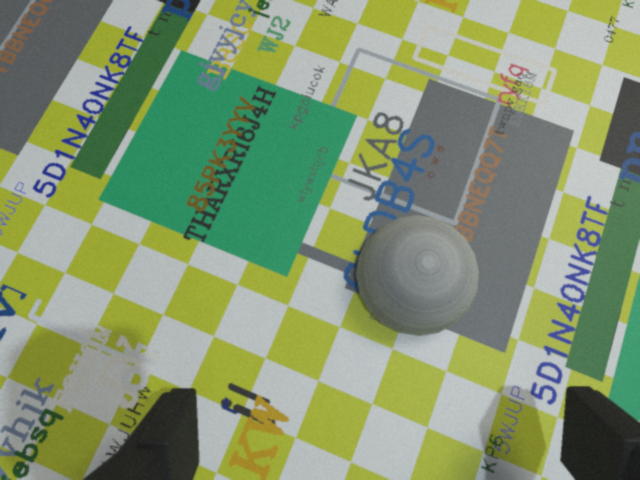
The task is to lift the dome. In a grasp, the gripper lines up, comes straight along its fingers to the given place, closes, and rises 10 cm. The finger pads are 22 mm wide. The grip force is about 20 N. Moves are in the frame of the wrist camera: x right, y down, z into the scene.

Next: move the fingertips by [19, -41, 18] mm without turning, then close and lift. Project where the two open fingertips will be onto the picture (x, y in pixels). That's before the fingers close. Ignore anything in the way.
[268, 283] and [594, 281]

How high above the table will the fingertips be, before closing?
18 mm

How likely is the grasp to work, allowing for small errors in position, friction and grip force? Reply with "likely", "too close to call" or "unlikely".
unlikely

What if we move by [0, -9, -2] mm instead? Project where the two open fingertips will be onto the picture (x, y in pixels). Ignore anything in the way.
[196, 398] and [565, 396]

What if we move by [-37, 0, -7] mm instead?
[61, 435] and [443, 433]

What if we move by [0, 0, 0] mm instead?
[198, 425] and [562, 423]

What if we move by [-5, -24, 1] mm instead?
[183, 346] and [544, 344]
